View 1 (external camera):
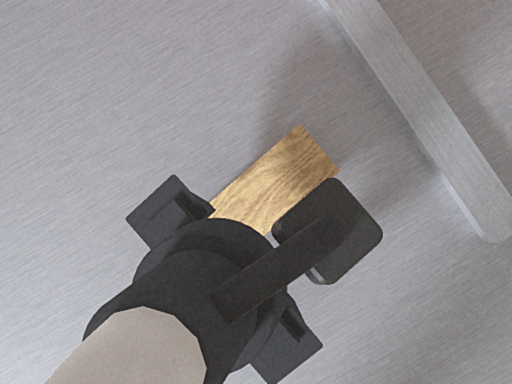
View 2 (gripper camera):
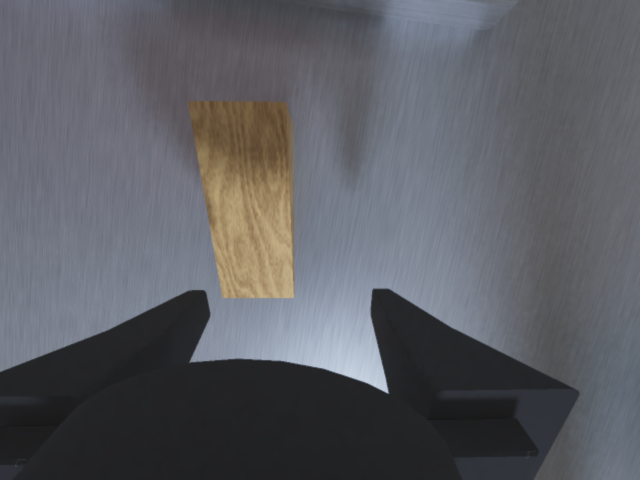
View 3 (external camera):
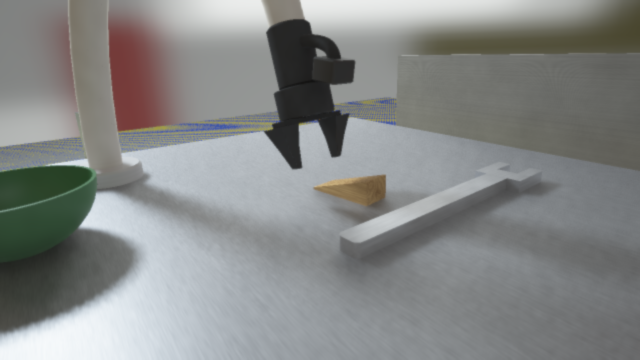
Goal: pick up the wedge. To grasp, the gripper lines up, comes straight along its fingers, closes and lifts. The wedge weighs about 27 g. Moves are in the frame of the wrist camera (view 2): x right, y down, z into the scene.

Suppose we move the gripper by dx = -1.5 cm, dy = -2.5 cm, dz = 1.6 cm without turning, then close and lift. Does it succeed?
No.

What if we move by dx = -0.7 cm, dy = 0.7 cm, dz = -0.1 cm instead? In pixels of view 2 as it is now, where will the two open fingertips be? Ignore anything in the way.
[187, 321] and [351, 320]

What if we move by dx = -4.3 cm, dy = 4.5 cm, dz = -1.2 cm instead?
[55, 455] and [243, 452]

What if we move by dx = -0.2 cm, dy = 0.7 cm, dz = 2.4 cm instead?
[227, 306] and [357, 305]

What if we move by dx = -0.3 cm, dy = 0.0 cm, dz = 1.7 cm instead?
[219, 293] and [357, 292]

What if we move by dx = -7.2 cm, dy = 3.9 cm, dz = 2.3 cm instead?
[71, 376] and [203, 374]
